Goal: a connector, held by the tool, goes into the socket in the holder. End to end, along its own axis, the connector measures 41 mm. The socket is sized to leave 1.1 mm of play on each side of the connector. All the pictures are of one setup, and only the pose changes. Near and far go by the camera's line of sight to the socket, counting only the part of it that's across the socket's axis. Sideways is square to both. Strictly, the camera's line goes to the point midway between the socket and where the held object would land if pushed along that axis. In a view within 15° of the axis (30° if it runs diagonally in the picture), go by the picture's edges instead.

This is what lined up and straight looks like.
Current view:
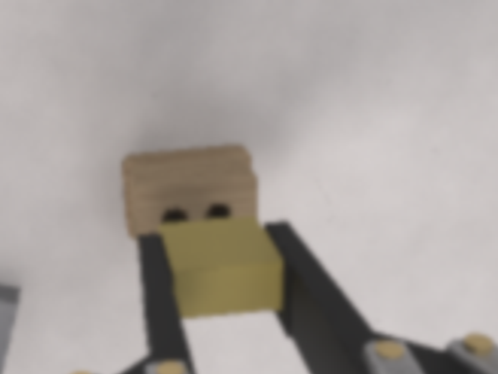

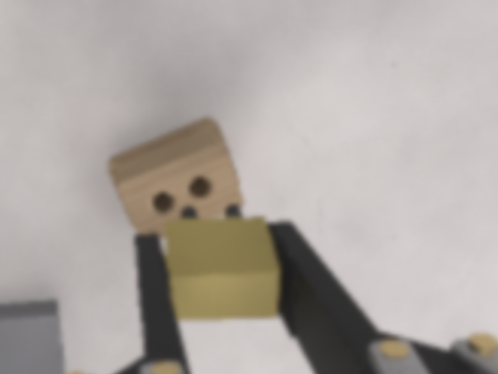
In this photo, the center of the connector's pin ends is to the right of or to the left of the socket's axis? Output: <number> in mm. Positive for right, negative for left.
6
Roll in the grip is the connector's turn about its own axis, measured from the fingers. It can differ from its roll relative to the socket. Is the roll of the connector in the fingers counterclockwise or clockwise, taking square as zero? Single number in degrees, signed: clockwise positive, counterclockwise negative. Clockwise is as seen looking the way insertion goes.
0
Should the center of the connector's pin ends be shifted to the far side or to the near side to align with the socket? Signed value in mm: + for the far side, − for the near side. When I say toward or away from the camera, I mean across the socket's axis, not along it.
1
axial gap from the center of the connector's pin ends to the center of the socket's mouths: 22 mm
